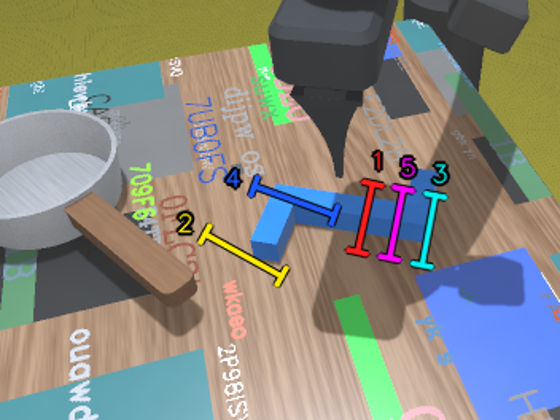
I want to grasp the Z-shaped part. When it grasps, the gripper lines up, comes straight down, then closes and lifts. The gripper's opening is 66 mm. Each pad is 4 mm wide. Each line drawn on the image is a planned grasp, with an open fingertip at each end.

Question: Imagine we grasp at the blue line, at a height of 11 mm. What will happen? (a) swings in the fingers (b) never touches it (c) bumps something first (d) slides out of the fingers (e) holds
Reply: c
